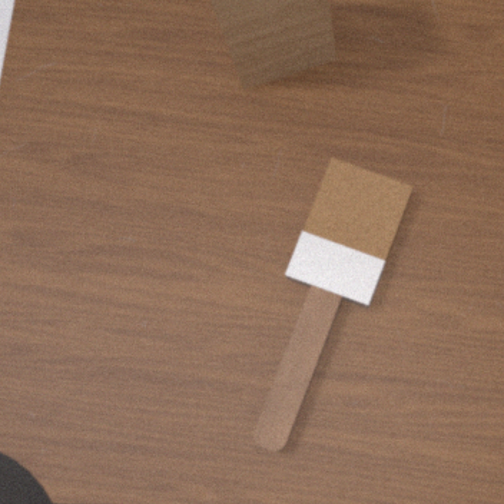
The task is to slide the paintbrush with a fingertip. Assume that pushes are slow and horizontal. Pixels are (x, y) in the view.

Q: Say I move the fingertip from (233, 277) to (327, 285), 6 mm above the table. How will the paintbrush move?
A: It slides along with almost no turn.
